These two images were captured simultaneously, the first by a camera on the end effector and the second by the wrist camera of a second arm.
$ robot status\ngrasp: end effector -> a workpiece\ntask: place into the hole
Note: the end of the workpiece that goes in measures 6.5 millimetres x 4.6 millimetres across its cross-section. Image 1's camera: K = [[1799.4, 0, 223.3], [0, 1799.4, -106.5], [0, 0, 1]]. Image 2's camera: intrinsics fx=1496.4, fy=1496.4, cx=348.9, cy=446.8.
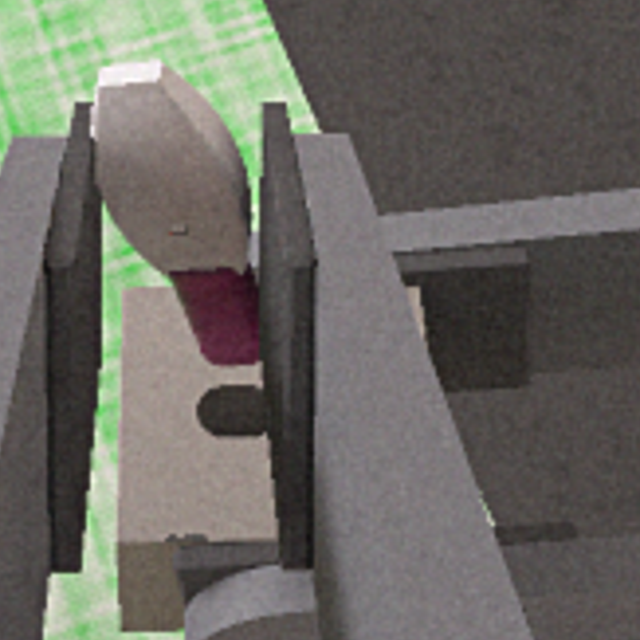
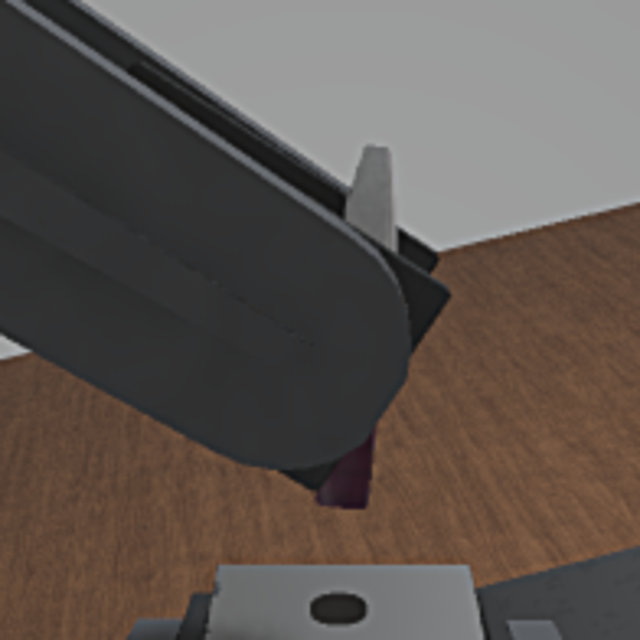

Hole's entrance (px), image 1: (237, 411)
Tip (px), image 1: (239, 343)
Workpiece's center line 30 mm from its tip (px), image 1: (133, 82)
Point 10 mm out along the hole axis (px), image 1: (239, 345)
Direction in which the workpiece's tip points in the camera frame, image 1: [0.26, 0.77, 0.59]
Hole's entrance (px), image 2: (338, 608)
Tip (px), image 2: (341, 505)
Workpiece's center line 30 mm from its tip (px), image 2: (377, 161)
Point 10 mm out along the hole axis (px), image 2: (338, 504)
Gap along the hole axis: 9.9 mm
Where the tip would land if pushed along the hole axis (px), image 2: (340, 608)
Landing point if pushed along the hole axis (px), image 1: (237, 409)
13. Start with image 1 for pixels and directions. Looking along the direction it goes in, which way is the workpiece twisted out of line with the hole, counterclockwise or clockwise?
It's twisted 8° clockwise out of line.
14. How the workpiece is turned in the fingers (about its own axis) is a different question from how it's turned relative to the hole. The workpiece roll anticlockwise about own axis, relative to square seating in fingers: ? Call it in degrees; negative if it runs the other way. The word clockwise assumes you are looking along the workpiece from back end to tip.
-9
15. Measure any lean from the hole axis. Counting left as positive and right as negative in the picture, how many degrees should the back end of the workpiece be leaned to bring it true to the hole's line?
-16°
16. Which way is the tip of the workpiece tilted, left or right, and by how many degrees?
Right, 16 degrees
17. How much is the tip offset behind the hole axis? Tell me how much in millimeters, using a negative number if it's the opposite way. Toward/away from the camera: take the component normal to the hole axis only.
0.2
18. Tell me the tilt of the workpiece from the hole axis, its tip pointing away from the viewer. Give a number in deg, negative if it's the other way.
-5
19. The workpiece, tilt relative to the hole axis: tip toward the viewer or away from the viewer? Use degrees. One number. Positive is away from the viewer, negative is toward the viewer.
-5
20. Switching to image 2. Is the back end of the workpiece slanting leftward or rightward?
It slants rightward.
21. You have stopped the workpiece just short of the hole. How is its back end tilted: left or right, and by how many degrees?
Right, 6°
